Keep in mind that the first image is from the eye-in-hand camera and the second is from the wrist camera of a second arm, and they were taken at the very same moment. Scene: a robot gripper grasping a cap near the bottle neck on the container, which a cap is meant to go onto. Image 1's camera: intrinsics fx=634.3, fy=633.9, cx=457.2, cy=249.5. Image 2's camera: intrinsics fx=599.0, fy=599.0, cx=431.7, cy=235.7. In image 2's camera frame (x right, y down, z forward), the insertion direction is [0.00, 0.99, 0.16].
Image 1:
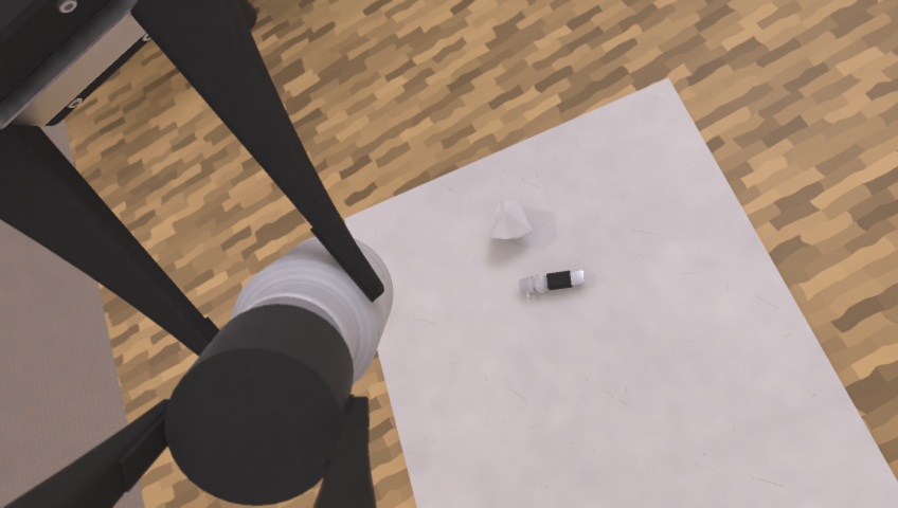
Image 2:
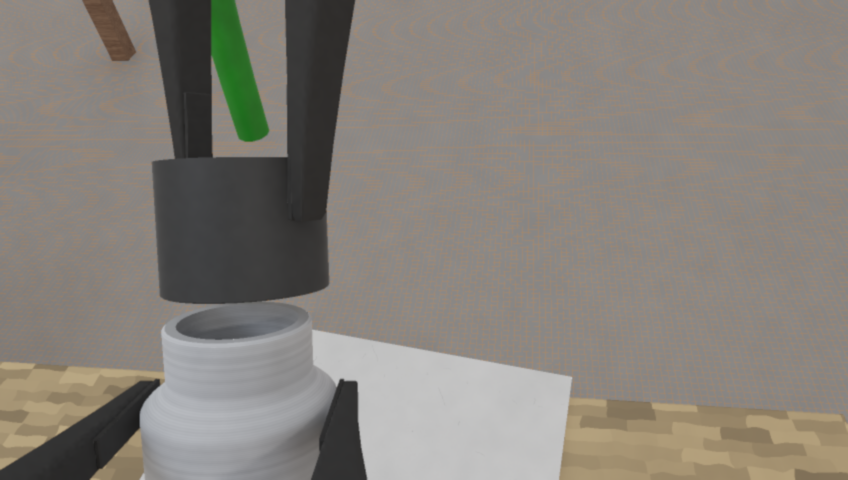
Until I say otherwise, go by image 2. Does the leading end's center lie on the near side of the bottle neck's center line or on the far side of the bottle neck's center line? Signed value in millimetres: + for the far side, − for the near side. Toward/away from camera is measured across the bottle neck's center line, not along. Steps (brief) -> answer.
Image 2: leading end at [247, 288], bottle neck at [238, 320]
Image 1: leading end at [281, 372], bottle neck at [288, 353]
Let g be the gap along the axis, d the offset away from image 2's camera, and s the offset to the right in image 2
s ≈ 2.4 mm
In image 2 it looks 7.3 mm out along the axis: 0.96 g + 0.29 d = 7.3
In image 1 it looks 1.6 mm across the axis (right is positive): 1.0 d + 0.09 s = 1.6
Solving: g = 7.2 mm, d = 1.4 mm
=> 1.4
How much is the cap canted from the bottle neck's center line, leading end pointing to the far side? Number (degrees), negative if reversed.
-5
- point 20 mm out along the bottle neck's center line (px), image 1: [267, 380]
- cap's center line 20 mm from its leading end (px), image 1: [264, 407]
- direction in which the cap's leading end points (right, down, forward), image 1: [-0.08, -0.23, 0.97]
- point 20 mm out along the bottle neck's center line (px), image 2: [234, 238]
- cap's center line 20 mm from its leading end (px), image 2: [243, 205]
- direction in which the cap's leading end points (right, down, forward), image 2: [0.02, 1.00, 0.08]
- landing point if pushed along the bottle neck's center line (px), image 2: [249, 317]
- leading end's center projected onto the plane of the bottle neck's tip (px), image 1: [288, 362]
